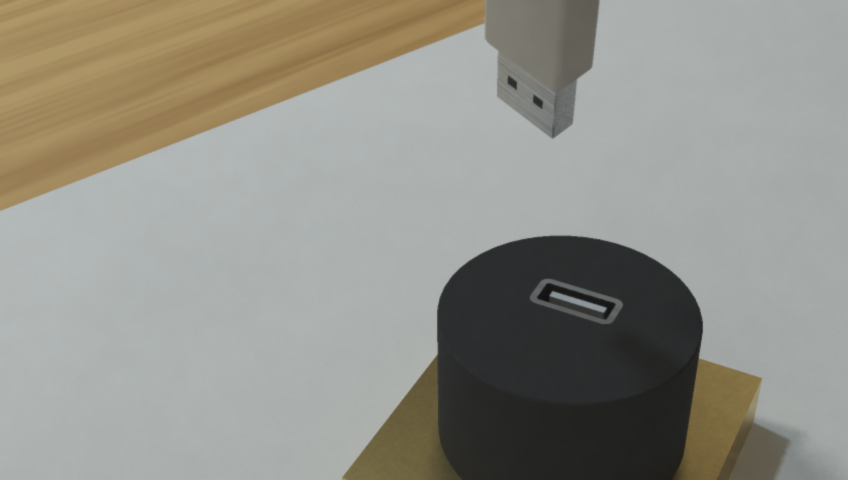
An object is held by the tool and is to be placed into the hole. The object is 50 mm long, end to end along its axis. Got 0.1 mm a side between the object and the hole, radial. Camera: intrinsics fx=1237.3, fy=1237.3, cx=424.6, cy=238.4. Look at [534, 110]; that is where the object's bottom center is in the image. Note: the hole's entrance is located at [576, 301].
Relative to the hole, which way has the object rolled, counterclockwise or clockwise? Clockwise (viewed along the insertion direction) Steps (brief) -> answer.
Across its bottom, its midline runs from [506, 89] to [563, 132]
Matched to the hole, that would run from [498, 97] to [571, 123]
So it's rolled about 20° clockwise
=> clockwise
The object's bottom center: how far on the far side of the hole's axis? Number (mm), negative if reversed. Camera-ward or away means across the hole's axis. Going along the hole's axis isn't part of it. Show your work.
Bottom at [534, 110], hole at [576, 301]
Gap along the axis ≈ 33.9 mm
Pushed straight in, it lands at [526, 287]
Its miss has a component of 10.8 px to the far side
Scale that way ≈ 3.79 px/mm
Offset = 10.8 / 3.79 = 2.8 mm
=> 2.8
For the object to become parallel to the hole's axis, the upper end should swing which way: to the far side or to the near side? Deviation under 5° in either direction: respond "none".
far side
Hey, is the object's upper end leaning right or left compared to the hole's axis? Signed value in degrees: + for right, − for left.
1
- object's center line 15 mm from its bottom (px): [538, 38]
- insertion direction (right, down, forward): [0.01, 0.81, 0.59]
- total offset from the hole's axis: 8.7 mm
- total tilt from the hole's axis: 17°
